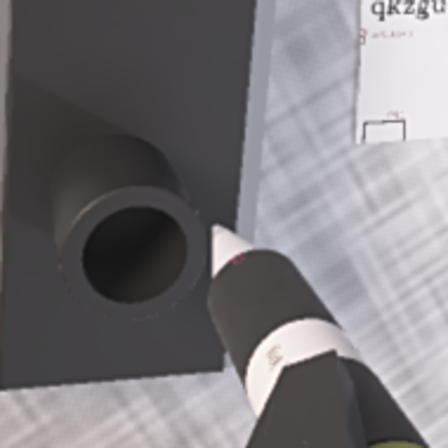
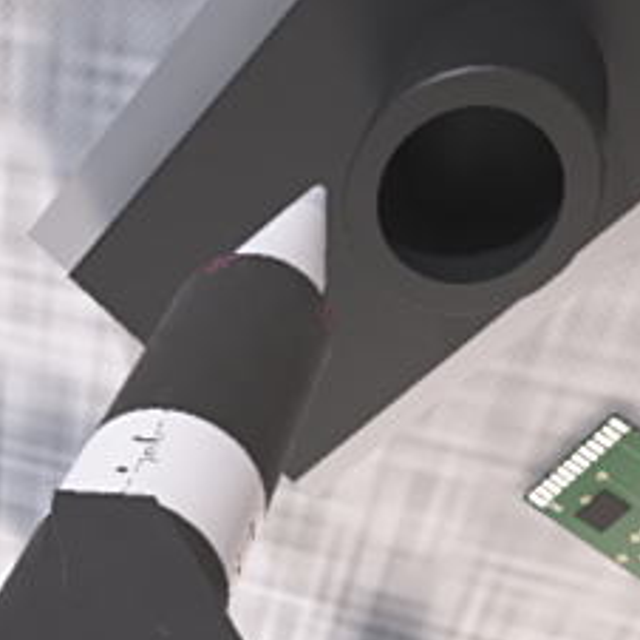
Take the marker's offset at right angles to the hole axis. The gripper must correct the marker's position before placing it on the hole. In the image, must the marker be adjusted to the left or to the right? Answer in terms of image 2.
To the right

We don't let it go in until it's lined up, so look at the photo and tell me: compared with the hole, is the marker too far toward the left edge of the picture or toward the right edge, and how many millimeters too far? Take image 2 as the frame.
Toward the left edge, 17.2 mm

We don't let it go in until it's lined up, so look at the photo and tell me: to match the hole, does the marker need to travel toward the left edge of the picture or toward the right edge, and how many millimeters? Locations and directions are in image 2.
Toward the right edge, 17.2 mm

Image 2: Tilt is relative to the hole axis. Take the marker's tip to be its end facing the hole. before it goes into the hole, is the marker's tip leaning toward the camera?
yes

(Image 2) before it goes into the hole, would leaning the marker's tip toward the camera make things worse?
yes
